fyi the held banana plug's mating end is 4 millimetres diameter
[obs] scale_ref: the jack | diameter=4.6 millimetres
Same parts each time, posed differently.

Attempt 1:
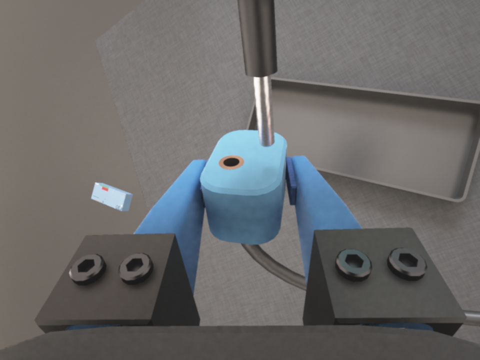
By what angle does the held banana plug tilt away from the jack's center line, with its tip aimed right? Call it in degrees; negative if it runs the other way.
3
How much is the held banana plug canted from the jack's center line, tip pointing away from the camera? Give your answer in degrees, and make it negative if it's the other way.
-2
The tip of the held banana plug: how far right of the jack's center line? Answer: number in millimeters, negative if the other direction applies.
9.8
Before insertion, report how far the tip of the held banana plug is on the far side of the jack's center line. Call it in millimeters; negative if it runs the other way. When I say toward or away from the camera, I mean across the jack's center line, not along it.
-2.9
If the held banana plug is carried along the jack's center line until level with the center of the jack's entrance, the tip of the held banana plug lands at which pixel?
[267, 166]

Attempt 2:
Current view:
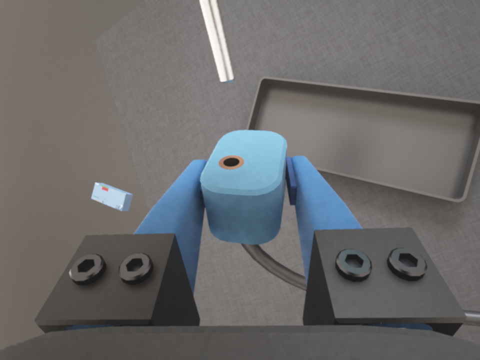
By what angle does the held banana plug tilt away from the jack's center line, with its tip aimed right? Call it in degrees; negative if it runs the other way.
9
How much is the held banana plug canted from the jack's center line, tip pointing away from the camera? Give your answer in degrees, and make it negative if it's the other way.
-7
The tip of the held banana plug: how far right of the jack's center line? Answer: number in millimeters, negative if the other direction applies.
1.3
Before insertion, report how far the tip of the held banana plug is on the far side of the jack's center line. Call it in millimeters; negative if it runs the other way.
1.8
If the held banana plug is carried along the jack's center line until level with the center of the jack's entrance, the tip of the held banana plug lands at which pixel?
[235, 158]

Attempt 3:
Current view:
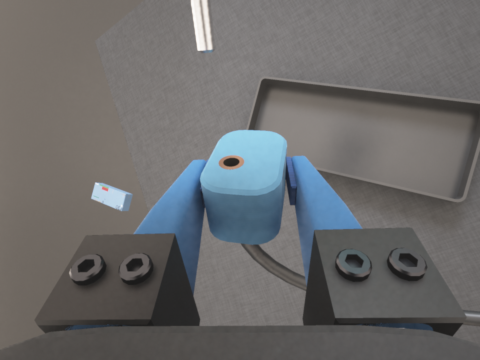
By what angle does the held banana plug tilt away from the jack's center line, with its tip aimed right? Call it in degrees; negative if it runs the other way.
0
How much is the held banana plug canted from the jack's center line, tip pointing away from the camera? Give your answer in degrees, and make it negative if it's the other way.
-9
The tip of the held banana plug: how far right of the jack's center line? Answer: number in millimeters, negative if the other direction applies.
-3.0
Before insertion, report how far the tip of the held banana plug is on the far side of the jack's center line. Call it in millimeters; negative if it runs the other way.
1.1
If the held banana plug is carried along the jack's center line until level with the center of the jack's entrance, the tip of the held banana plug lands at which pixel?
[220, 161]

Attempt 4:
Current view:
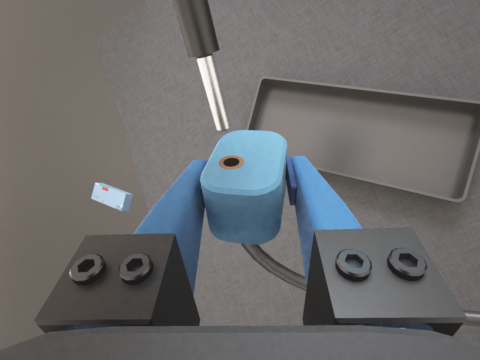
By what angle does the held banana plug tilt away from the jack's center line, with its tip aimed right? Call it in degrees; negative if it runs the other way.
8
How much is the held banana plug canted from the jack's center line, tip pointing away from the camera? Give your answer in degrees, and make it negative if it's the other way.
-7
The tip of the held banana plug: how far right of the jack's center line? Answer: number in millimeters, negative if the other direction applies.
-0.9
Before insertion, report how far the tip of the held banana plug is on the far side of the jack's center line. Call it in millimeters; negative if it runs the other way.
-1.3
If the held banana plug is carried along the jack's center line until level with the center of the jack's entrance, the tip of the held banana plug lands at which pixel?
[228, 165]

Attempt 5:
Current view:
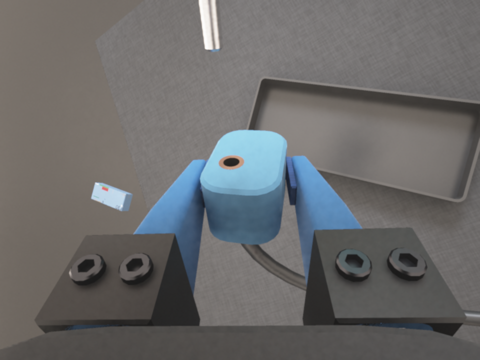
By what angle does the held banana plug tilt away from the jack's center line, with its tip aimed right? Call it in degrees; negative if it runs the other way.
0
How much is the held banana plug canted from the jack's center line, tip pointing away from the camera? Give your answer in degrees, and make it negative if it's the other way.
0
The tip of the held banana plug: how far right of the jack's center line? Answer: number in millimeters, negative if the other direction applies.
-1.3
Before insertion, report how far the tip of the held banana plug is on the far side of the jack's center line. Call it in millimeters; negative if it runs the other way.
-1.1
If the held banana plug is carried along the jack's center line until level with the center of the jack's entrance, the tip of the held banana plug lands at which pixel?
[227, 164]

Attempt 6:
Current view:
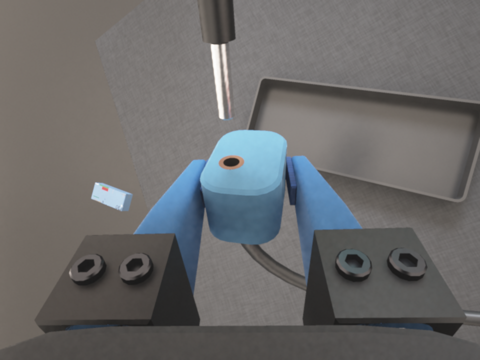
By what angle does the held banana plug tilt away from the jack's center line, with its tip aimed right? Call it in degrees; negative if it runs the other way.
0
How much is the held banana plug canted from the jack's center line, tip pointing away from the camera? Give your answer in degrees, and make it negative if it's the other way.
0
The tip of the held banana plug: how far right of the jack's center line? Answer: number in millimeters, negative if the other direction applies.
0.0
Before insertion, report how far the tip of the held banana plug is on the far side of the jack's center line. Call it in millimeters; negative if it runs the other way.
0.0
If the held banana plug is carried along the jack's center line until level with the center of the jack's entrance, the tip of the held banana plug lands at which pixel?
[231, 162]

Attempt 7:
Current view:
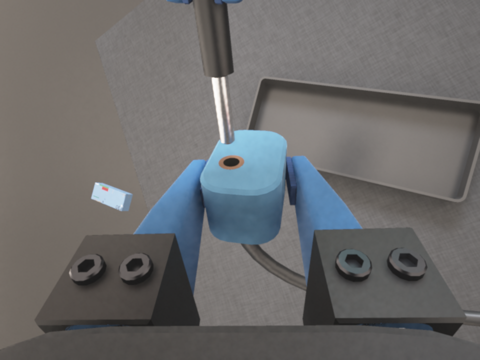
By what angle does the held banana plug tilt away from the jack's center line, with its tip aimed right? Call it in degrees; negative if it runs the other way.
1
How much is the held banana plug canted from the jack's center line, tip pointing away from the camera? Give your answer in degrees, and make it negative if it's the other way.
-4
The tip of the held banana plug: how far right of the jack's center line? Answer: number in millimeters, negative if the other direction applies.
-0.4
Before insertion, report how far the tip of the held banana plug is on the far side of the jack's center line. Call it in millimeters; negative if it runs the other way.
1.2
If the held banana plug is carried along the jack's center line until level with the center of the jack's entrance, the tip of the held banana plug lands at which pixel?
[229, 160]

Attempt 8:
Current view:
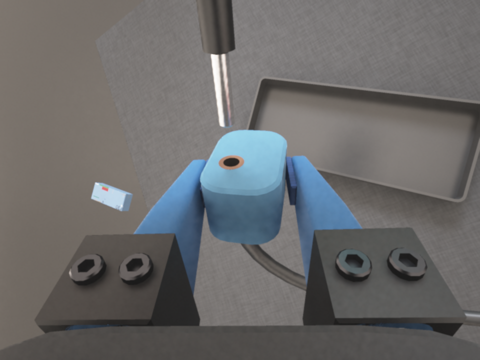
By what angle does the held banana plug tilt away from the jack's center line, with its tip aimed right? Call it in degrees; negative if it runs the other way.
0
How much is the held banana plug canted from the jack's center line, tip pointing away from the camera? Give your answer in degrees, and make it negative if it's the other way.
0
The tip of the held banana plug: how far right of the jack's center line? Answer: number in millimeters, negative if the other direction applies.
-0.1
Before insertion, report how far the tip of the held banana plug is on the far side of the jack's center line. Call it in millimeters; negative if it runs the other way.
-0.2
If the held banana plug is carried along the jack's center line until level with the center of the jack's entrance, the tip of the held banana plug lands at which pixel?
[230, 162]
